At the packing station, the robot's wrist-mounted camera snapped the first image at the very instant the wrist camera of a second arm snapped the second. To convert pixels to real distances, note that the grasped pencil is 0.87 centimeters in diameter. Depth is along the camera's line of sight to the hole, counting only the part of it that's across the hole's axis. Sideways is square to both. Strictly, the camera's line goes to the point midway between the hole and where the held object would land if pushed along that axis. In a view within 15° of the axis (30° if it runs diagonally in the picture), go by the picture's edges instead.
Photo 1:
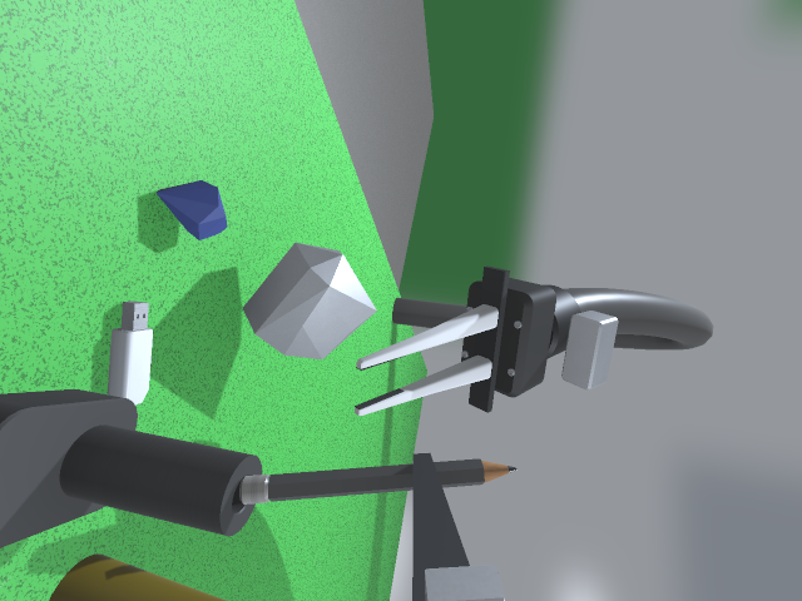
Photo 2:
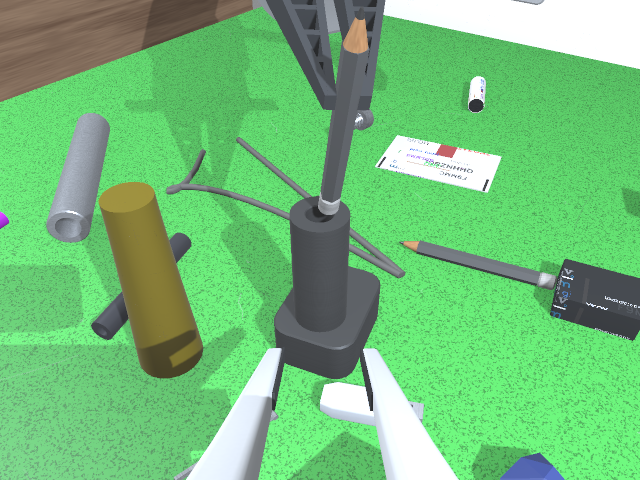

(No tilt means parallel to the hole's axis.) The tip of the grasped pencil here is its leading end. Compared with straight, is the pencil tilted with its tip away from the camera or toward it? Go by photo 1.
It's tilted with its tip toward the camera.
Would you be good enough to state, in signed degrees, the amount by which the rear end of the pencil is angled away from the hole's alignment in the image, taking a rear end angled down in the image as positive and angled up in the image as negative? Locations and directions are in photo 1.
-16°
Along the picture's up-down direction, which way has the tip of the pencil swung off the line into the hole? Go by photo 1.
Downward
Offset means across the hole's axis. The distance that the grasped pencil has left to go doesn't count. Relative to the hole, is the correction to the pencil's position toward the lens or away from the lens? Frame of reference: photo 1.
Away from the lens
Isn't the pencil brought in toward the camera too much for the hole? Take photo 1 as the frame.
Yes
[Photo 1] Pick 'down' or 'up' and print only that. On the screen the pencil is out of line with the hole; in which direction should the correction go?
down
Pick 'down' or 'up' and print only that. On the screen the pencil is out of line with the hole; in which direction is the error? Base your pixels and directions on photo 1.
up
